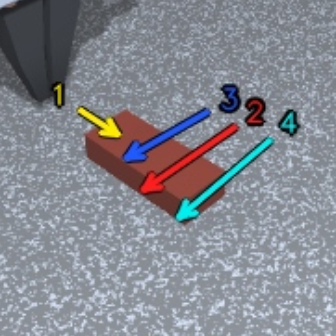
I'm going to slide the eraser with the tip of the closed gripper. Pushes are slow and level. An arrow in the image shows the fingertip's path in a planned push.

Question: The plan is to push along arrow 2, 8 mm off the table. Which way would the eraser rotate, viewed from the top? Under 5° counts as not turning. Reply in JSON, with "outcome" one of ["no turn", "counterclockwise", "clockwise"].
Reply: {"outcome": "clockwise"}

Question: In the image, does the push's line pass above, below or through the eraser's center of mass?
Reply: Below it

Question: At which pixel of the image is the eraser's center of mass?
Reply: (153, 164)

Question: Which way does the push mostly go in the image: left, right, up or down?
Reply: left

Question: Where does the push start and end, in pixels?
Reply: From (234, 127) to (144, 189)
